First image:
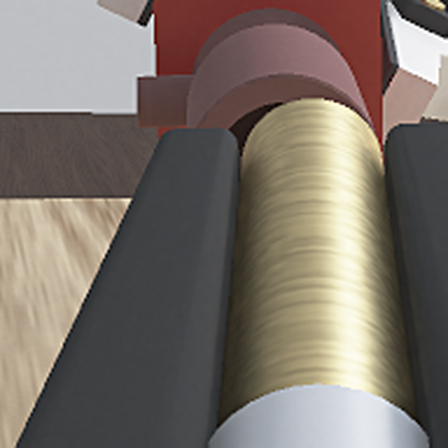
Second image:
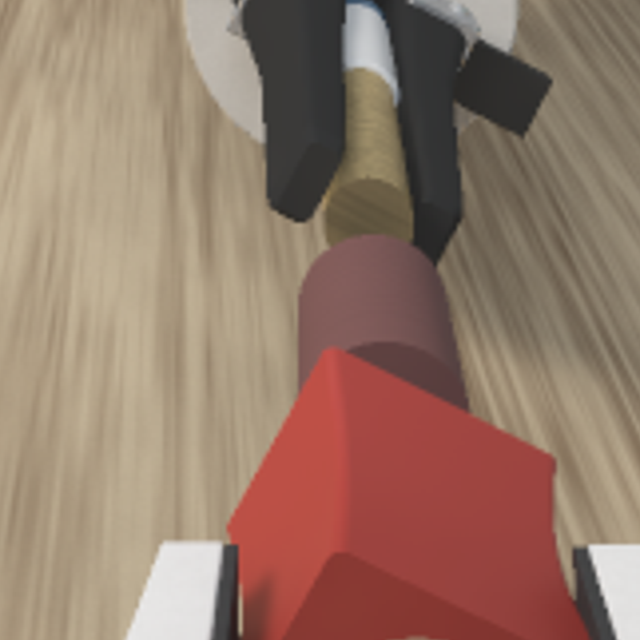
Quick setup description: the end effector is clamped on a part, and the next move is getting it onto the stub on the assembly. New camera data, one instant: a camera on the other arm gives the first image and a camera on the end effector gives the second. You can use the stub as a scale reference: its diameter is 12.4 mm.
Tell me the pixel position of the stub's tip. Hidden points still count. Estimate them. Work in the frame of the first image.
(311, 165)

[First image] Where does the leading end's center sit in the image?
(284, 170)

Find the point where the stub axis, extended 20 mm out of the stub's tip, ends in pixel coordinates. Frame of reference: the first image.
(310, 89)

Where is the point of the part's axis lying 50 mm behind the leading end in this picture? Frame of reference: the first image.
(262, 46)

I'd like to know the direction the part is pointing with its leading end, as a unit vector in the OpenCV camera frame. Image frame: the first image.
[0.06, 0.12, -0.99]

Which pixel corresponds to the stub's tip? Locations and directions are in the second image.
(368, 223)

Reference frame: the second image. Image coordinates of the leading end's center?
(372, 304)

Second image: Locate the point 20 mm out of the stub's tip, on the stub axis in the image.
(374, 298)

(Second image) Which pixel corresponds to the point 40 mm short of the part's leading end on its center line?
(398, 571)

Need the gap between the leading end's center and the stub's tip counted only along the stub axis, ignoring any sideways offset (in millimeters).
11 mm

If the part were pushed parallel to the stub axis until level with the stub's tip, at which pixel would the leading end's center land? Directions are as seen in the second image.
(369, 264)

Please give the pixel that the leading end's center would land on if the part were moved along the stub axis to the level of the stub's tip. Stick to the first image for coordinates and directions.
(283, 217)

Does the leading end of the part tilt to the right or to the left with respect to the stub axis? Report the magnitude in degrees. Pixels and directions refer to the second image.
Left, 1°

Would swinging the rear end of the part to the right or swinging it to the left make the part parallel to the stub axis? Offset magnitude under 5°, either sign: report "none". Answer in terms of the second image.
none

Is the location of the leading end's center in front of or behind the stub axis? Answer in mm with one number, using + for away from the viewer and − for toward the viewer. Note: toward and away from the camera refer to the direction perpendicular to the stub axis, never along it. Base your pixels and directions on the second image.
5

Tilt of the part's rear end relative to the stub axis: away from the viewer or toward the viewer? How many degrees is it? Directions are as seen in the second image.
Away, 6°

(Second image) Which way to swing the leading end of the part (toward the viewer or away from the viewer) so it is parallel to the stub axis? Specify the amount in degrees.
Away, 6°

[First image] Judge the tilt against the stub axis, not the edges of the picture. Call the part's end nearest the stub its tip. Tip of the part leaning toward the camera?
Yes

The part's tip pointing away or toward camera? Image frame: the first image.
toward
